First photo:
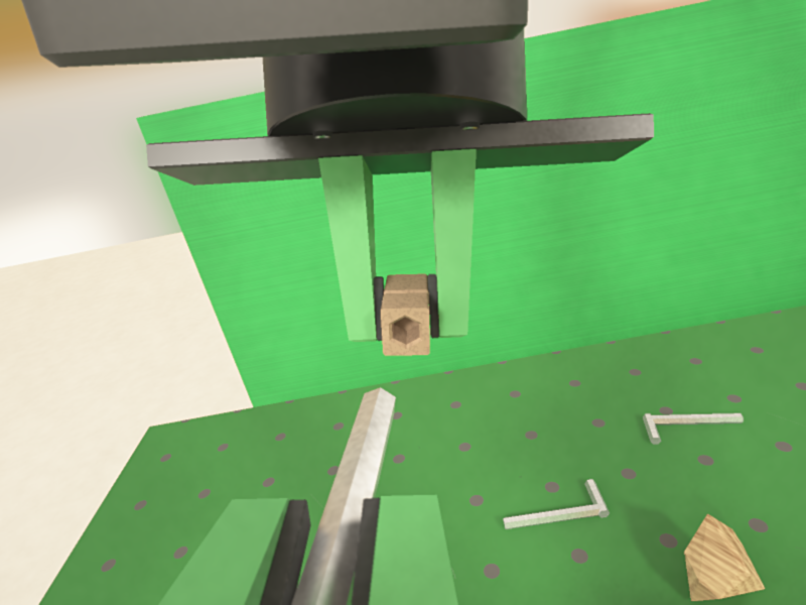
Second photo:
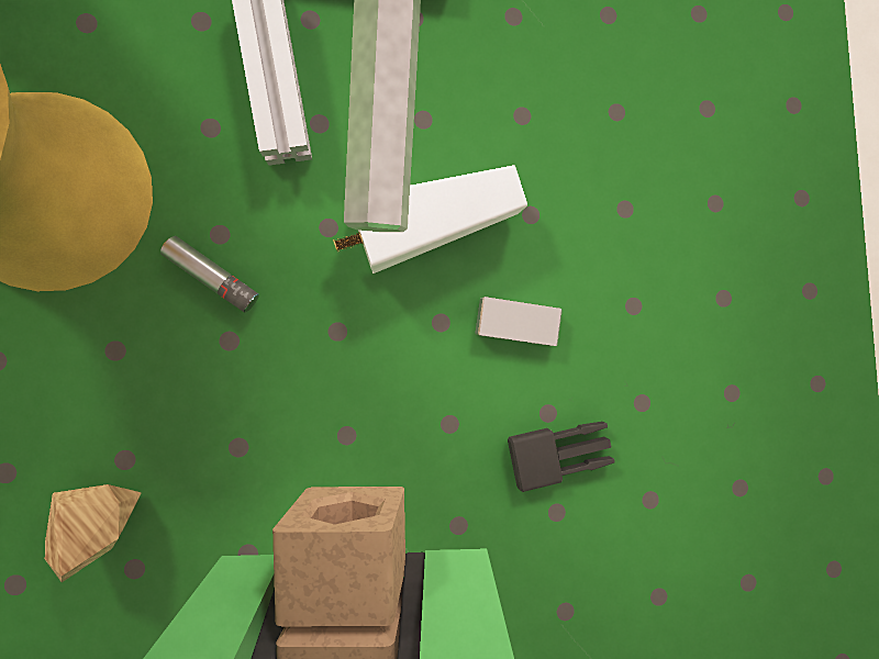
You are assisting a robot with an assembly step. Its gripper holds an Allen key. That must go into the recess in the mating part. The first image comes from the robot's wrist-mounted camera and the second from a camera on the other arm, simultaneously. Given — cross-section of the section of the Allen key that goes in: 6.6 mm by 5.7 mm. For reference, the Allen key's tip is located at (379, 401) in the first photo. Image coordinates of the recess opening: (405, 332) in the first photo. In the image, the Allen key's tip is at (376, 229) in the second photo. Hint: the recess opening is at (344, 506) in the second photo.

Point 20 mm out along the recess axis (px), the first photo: (402, 378)
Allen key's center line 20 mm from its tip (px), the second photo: (387, 21)
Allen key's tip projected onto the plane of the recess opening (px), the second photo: (382, 507)
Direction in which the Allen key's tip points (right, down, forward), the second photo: [-0.06, 0.99, 0.09]
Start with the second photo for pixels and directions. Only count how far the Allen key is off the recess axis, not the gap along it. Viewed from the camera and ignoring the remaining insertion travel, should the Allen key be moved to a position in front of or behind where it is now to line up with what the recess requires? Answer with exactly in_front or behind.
behind
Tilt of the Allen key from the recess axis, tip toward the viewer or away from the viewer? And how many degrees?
Away, 3°
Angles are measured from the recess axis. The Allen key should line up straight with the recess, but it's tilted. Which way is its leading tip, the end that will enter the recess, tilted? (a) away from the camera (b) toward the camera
a
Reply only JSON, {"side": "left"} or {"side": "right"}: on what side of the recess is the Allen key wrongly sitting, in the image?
{"side": "right"}
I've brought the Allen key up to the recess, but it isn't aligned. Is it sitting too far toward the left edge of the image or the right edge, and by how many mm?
The right edge, 4 mm
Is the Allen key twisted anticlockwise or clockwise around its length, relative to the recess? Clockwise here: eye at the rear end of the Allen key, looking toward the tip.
Clockwise
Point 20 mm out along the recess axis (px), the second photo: (339, 313)
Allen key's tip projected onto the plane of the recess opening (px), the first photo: (388, 331)
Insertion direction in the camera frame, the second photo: [0.02, 1.00, 0.04]
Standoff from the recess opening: 28 mm
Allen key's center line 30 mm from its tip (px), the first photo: (342, 531)
